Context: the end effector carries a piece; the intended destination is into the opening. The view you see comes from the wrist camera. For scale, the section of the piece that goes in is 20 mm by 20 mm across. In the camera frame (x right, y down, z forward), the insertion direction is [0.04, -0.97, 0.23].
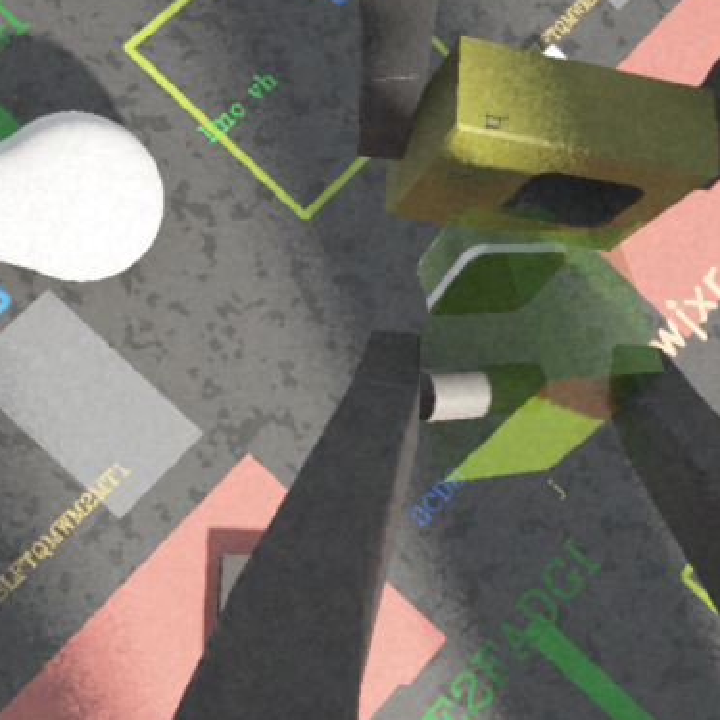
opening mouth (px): (570, 201)
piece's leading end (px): (482, 239)
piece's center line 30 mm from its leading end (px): (535, 392)
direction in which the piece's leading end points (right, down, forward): [-0.27, -0.89, 0.36]
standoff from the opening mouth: 10 mm
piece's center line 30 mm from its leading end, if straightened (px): (476, 406)
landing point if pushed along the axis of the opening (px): (484, 185)
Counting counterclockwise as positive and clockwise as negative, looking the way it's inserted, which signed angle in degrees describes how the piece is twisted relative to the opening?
-7°
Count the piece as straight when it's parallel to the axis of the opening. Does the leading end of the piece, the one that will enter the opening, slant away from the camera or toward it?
away
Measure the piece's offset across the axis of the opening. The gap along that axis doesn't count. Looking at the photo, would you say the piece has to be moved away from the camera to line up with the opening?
Yes
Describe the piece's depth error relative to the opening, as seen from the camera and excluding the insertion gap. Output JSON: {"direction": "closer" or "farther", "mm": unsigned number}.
{"direction": "closer", "mm": 7}
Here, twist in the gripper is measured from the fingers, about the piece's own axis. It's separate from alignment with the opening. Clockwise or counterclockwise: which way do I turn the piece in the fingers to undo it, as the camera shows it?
counterclockwise
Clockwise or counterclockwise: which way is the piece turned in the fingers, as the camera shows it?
clockwise
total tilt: 20°
